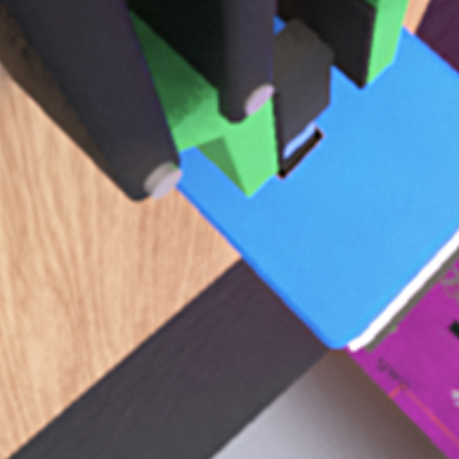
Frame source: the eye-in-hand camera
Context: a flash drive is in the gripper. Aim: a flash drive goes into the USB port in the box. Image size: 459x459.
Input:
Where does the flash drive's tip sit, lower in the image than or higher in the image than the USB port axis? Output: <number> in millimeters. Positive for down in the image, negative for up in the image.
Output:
-0.1

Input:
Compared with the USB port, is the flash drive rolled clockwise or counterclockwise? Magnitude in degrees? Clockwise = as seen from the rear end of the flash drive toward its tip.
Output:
1° counterclockwise

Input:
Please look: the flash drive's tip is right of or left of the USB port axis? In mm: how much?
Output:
0.1 mm left

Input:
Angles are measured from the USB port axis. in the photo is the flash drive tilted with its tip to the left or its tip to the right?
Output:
left

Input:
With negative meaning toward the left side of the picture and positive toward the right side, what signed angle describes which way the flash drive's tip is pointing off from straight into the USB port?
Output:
-11°

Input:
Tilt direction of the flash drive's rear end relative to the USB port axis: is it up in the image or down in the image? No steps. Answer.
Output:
Up

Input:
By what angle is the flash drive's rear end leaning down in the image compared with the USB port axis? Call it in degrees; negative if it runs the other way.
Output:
-14

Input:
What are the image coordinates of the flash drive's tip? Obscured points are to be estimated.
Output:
(285, 143)

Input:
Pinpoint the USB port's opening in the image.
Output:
(295, 149)

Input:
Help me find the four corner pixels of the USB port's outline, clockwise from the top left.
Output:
(307, 118), (324, 135), (282, 180), (265, 163)

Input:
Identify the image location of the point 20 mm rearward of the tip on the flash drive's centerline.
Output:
(282, 103)

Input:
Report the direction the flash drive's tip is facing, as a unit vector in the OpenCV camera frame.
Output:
[-0.01, 0.42, 0.91]

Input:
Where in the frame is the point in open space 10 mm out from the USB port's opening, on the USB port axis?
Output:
(283, 143)

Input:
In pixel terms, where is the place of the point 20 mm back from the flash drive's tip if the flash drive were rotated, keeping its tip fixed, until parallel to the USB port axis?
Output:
(259, 129)

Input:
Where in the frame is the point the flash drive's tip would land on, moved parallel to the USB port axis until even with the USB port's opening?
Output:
(294, 148)
